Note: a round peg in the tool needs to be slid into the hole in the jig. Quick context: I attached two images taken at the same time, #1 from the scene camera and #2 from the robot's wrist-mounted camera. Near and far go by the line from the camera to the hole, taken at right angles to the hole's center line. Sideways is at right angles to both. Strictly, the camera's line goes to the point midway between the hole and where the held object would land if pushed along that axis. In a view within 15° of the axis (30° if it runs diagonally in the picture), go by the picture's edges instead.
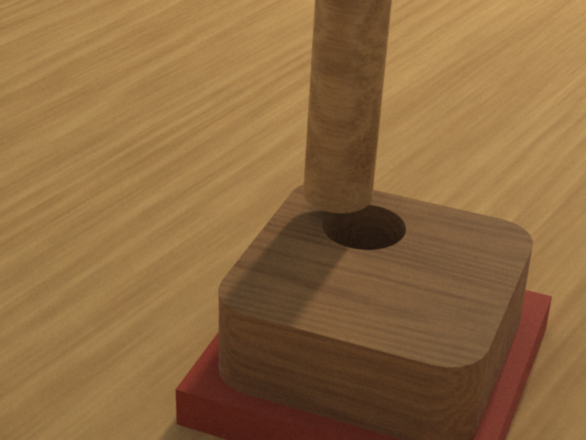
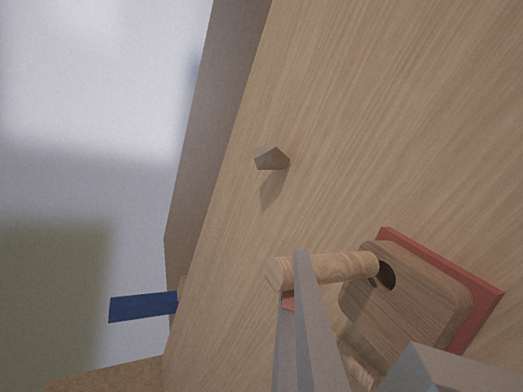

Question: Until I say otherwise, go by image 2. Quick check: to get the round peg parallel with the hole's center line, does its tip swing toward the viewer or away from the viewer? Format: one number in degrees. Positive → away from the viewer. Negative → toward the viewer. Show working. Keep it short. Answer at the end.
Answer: If it were straight, the round peg would be seen about 37° from end-on
It's seen about 37° from end-on
Its back end leans 37 - 37 = 0°
Answer: 0
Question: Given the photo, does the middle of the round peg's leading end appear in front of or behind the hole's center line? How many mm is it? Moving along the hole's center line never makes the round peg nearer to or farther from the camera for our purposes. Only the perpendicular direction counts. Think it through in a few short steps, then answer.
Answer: Image 2: tip at (367, 263), hole at (380, 276)
Image 1: tip at (337, 194), hole at (364, 226)
Let g be the gap along the axis, d the offset away from image 2's camera, and s the offset downward in image 2
s ≈ -9.6 mm
In image 2 it looks 6.4 mm out along the axis: 0.58 g + 0.81 d + 0.03 s = 6.4
In image 1 it looks 8.5 mm out along the axis: 0.84 g - 0.24 d - 0.48 s = 8.5
Solving: g = 5.8 mm, d = 4.1 mm
Answer: Behind, 4.1 mm
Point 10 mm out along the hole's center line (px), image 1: (366, 195)
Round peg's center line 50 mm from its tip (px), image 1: (351, 29)
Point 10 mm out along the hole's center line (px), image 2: (371, 277)
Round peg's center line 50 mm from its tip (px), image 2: (319, 269)
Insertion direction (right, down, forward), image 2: [0.88, 0.09, 0.47]
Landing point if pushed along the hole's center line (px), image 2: (372, 263)
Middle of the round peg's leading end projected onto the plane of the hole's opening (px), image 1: (336, 211)
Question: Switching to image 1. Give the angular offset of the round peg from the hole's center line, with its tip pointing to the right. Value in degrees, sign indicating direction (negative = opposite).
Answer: -1
